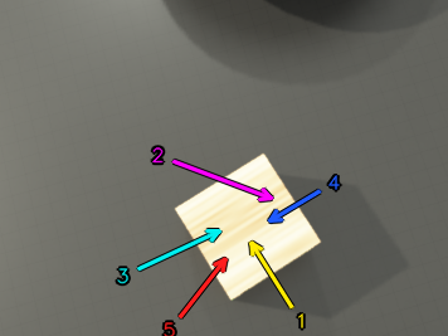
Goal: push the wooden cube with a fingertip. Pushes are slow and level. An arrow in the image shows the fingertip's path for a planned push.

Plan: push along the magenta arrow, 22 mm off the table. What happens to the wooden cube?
It slides, and turns clockwise by about 25° (seen from above).
